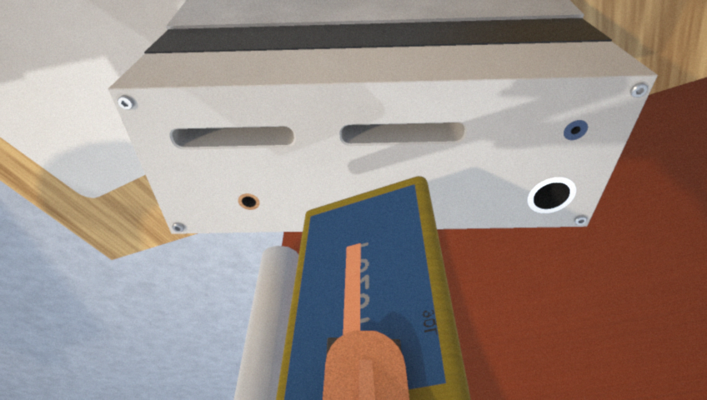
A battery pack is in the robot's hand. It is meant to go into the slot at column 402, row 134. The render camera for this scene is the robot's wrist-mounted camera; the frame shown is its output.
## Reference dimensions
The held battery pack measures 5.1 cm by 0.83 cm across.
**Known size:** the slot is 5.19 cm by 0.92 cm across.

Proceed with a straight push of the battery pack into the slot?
Not yet. Twist the battery pack 21° clockwise, as seen from its rear end. Shift the battery pack 18.0 mm to the right and 12.3 mm nearer to the camera. Then guide it straight in.

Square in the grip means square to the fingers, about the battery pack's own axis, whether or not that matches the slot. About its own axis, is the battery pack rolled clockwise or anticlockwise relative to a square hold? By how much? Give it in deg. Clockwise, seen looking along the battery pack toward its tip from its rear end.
anticlockwise, 25°

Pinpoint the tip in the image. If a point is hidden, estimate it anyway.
(364, 200)

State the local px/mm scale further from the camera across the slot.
2.0

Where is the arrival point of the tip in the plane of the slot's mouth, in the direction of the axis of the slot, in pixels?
(363, 162)

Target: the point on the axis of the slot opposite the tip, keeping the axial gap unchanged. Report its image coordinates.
(409, 170)

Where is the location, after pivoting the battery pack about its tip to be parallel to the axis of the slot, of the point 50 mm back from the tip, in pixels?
(367, 306)

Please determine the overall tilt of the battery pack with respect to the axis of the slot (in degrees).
1°
